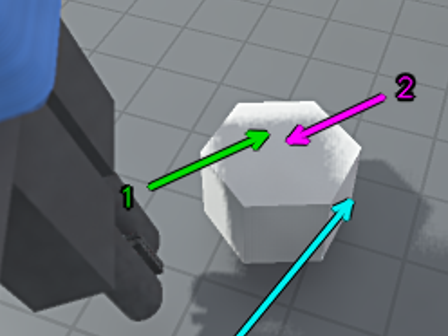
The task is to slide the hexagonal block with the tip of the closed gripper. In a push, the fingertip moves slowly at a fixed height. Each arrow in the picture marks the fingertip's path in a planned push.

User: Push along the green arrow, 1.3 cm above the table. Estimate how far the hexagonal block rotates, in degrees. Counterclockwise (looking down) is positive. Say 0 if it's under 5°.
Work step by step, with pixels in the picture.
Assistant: The push goes from [150, 186] to [265, 134].
In the picture, it goes mostly right.
The center of mass is at [279, 180].
The push's line passes above the center of mass.
Pushing right, above the center of mass, turns it clockwise.
Answer: -41
